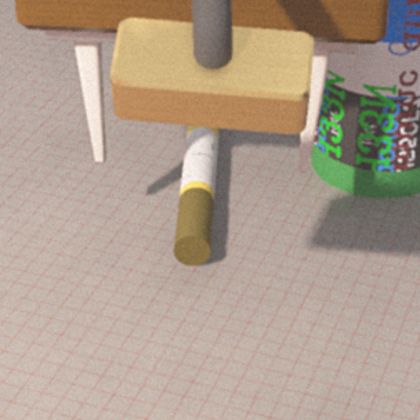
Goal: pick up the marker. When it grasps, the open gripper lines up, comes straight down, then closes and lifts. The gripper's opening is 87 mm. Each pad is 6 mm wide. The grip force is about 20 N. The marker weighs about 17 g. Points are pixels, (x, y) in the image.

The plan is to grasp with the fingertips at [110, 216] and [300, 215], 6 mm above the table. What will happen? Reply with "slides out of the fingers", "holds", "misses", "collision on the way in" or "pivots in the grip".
holds
